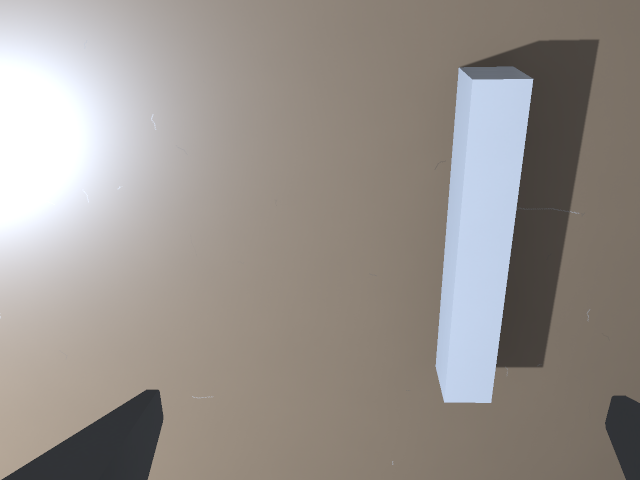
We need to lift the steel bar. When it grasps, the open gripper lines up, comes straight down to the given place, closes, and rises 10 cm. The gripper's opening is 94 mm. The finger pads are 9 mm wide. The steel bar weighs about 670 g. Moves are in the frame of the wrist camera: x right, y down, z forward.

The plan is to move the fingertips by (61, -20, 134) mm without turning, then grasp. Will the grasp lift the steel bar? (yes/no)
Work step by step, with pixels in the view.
Open fingertips: (382, 273) and (599, 275)
Their height above the table: 16 mm
Way in: clear.
The fingers overlap it by 11 mm from their tips.
Width at the pads: 21 mm
Once gripped, the pads press on it head-on.
Weight: about 670 g
Center of mass: (476, 247), 12 mm horizontally from the middle of where it's gripped
The pads can hold that.
Answer: yes
